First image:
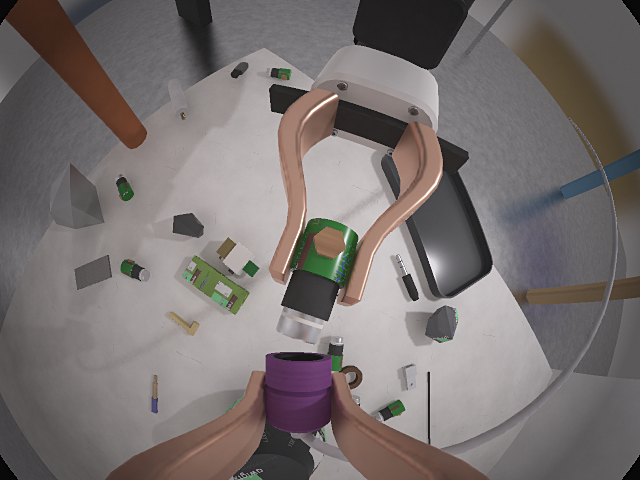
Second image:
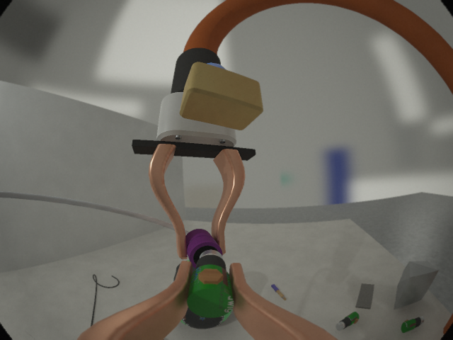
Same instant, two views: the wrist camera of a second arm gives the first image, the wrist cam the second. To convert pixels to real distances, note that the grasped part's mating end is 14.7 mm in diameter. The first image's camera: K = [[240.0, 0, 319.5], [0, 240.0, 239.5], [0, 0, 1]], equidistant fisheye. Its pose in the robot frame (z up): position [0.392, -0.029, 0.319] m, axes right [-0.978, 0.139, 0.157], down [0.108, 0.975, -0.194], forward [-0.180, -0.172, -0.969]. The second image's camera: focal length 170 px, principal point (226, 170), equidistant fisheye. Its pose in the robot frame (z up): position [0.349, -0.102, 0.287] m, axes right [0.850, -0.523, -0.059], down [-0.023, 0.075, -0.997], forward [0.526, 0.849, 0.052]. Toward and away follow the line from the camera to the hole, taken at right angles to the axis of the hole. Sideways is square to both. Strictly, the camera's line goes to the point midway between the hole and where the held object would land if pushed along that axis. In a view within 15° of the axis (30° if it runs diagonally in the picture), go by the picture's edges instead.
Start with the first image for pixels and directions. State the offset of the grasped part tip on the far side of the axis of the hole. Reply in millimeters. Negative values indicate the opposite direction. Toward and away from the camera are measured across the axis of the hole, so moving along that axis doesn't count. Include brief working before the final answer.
The first image: leading end at (295, 337), hole at (298, 356)
The second image: leading end at (211, 259), hole at (206, 257)
Let g be the gap along the axis, d the offset away from the first image's camera, and s the offset to the right in the first image
s ≈ -1.1 mm
In the first image it looks 6.7 mm out along the axis: 0.99 g + 0.16 d = 6.7
In the second image it looks 2.7 mm out along the axis: 0.57 g + 0.75 d - 0.34 s = 2.7
Solving: g = 7.1 mm, d = -2.3 mm
Answer: -2.3
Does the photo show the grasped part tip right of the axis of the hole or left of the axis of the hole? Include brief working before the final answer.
Leading end at (295, 337), hole at (298, 356)
Gap along the axis ≈ 7.2 mm
Pushed straight in, it lands at (295, 357)
Its miss has a component of 3.2 px left
Scale that way ≈ 2.93 px/mm
Offset = 3.2 / 2.93 = 1.1 mm
Answer: left
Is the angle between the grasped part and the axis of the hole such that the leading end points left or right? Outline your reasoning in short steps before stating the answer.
Leading end at (295, 337)
30 mm back along its center line: (324, 256)
If it were straight, that would be at (298, 252)
The difference has a component of 26.0 px right
At about 2.8 px/mm, that's 26.0 / 2.8 = 9.3 mm
Its back end leans asin(9.3 / 30) = 18° that way, so its leading end points left
Answer: left
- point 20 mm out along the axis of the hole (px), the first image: (299, 300)
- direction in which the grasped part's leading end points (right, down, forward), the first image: [-0.32, 0.89, -0.31]
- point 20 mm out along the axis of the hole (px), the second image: (216, 274)
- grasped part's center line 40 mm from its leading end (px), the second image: (210, 304)
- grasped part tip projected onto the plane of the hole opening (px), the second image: (208, 253)
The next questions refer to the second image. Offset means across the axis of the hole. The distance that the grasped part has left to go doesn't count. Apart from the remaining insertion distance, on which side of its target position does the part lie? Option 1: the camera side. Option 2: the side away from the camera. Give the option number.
1
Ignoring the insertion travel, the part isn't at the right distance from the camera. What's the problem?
It's too close to the camera.
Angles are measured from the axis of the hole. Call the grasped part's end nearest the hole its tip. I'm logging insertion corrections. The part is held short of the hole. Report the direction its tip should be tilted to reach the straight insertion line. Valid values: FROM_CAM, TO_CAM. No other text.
TO_CAM
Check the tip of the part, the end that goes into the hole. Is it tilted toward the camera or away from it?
Away from it
